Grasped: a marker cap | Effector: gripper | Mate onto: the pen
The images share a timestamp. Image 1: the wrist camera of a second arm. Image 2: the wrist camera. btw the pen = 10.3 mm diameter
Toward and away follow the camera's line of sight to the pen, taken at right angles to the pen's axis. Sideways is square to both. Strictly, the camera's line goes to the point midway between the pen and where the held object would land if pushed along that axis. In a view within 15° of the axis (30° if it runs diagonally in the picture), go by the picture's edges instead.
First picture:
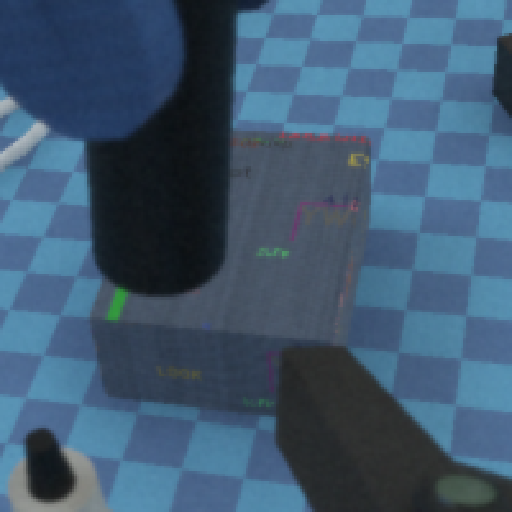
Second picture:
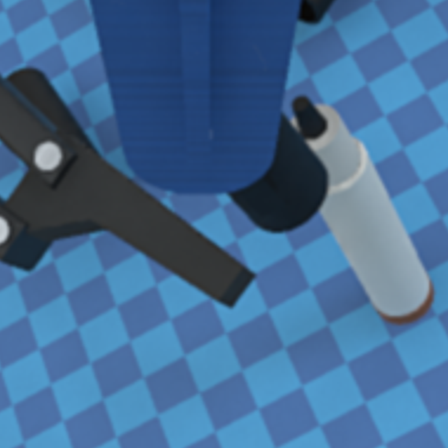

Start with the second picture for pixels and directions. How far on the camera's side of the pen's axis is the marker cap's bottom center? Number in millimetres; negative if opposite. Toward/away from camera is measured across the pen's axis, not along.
20.6
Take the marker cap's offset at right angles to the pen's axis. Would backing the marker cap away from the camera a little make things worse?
No
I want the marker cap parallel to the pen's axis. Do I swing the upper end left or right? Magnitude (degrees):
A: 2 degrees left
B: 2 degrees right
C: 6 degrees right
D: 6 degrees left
C
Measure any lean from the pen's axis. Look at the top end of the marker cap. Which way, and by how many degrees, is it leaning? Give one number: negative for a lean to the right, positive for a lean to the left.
+6°
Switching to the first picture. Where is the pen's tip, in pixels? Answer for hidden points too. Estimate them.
(39, 439)
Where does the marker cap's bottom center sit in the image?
(159, 249)
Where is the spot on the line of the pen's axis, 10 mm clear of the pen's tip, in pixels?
(20, 372)
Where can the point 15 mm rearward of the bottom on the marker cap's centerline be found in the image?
(157, 138)
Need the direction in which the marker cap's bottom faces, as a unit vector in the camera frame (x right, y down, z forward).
[0.06, 0.65, 0.75]
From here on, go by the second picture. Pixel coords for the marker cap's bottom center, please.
(288, 193)
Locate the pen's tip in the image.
(300, 103)
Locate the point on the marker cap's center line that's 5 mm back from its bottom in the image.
(274, 176)
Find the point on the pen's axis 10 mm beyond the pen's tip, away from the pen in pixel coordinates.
(280, 65)
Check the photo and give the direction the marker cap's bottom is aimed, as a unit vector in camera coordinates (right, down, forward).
[0.47, 0.35, 0.81]
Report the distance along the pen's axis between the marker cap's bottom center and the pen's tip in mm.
7.3 mm
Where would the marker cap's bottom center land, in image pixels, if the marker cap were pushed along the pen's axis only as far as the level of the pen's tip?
(303, 218)
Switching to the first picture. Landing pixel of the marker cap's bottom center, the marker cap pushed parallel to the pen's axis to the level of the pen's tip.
(167, 299)
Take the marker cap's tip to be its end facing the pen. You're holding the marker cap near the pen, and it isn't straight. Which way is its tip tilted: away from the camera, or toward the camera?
away
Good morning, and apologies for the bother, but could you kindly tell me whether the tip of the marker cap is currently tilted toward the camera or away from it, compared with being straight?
Away
